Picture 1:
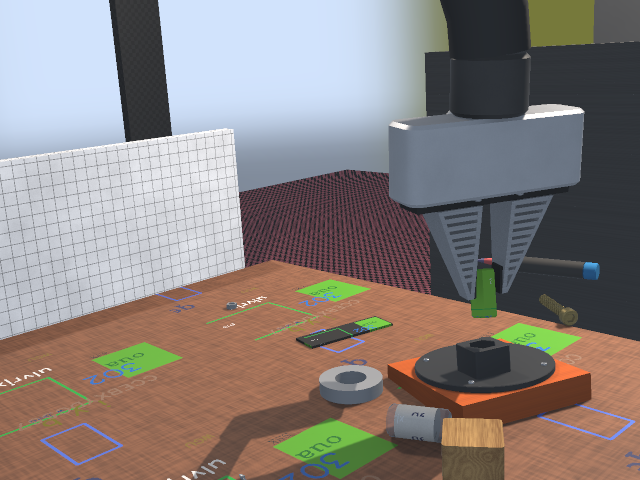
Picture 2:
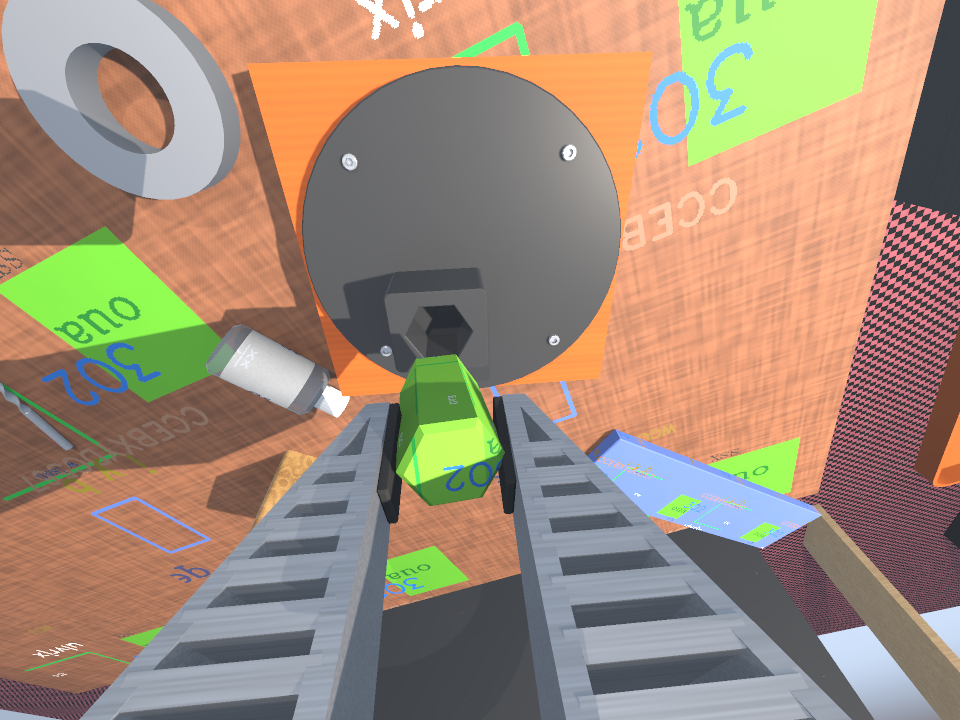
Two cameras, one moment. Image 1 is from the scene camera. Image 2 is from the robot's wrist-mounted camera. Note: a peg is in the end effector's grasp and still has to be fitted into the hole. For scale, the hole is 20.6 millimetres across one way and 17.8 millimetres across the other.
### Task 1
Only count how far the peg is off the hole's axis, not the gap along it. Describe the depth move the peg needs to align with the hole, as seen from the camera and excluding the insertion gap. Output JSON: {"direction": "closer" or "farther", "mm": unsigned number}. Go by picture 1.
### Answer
{"direction": "farther", "mm": 3.9}

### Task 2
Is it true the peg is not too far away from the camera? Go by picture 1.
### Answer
Yes

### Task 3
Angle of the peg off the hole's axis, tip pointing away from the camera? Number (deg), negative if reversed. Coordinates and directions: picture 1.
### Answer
-12

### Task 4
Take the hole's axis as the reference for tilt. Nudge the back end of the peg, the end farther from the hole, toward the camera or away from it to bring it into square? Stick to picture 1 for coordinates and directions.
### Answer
Toward the camera

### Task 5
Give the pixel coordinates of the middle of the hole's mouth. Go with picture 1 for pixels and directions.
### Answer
(482, 343)

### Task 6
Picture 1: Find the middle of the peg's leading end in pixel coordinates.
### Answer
(484, 317)

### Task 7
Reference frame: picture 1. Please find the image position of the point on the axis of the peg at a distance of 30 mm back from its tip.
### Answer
(481, 275)

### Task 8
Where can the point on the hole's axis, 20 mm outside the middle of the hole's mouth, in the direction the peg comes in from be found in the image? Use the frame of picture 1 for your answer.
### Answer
(480, 317)

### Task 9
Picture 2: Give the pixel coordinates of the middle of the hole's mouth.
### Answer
(439, 333)

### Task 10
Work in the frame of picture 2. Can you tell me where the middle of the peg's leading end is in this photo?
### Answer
(438, 385)

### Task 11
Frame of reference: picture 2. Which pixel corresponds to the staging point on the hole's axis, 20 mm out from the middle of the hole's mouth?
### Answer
(437, 368)

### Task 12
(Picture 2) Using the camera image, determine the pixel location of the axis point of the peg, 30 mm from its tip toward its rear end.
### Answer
(450, 451)

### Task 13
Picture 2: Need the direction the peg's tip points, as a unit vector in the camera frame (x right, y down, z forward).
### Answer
[-0.18, -0.35, 0.92]

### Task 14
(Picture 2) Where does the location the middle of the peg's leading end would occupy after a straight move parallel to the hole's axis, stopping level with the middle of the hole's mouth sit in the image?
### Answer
(440, 346)

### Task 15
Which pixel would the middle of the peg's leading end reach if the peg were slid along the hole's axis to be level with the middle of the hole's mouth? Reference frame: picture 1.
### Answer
(485, 345)
